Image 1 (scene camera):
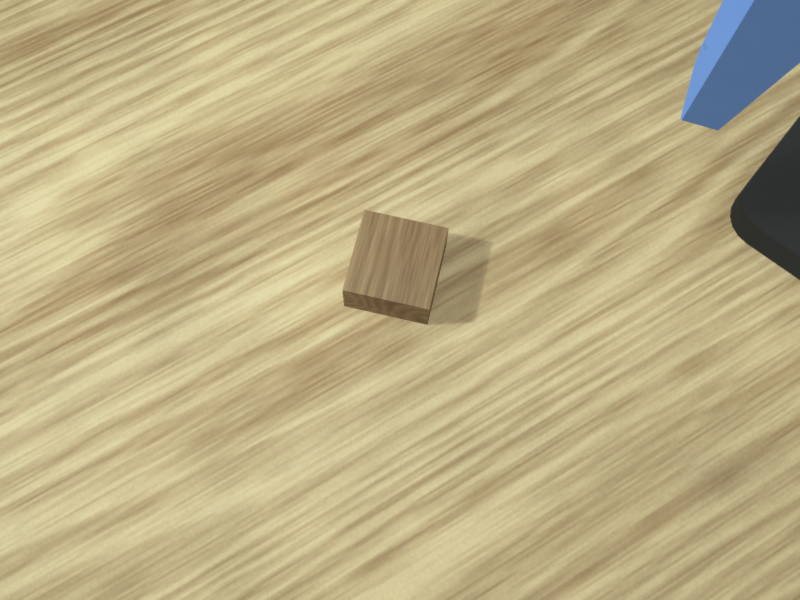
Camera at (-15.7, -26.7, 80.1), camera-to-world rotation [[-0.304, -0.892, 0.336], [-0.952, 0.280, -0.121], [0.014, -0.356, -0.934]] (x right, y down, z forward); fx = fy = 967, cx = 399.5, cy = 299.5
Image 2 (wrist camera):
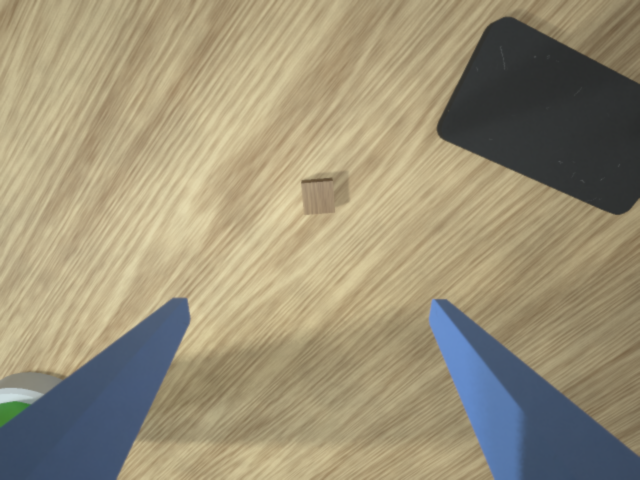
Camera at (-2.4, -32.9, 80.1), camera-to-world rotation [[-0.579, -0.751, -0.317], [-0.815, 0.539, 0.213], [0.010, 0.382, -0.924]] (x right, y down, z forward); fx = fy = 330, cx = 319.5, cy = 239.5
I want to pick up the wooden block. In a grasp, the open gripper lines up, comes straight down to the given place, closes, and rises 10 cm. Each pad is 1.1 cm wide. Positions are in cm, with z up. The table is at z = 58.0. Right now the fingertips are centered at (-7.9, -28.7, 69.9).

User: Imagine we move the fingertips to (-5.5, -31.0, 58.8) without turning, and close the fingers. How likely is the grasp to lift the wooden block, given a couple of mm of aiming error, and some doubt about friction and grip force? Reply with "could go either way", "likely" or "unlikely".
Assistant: unlikely
